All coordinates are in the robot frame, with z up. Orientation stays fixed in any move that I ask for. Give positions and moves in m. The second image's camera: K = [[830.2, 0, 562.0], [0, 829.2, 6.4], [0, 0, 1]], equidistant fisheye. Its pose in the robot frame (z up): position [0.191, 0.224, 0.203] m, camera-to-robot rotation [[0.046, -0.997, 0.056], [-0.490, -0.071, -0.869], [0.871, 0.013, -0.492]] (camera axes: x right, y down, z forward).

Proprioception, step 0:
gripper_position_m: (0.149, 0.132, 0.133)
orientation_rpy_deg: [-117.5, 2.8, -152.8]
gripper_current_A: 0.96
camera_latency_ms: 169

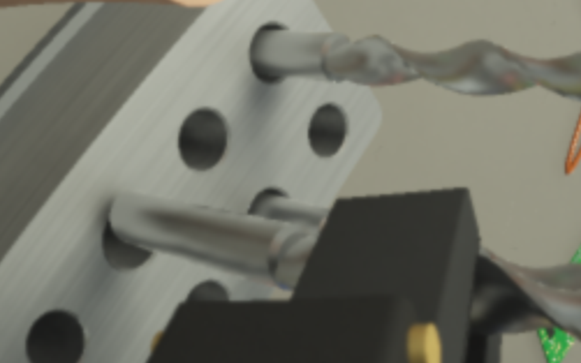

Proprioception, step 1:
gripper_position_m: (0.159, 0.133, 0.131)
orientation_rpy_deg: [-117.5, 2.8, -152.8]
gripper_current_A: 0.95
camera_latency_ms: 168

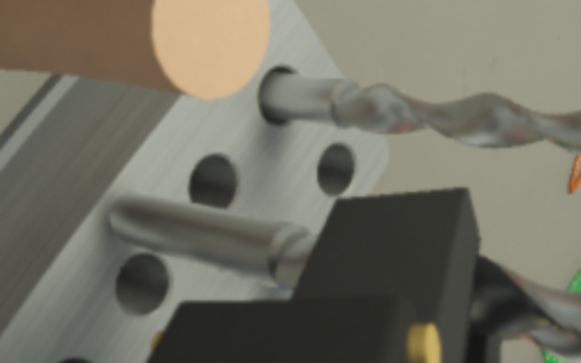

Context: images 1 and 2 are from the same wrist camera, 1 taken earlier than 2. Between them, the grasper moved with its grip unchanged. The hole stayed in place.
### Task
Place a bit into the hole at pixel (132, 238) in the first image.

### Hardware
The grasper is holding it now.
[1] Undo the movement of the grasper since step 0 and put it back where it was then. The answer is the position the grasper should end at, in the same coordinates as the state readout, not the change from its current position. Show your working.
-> Now at (0.159, 0.133, 0.131)
Move by (-0.010, -0.001, 0.002)
x: 0.159 - 0.010 = 0.149
y: 0.133 - 0.001 = 0.132
z: 0.131 + 0.002 = 0.133
Answer: (0.149, 0.132, 0.133)
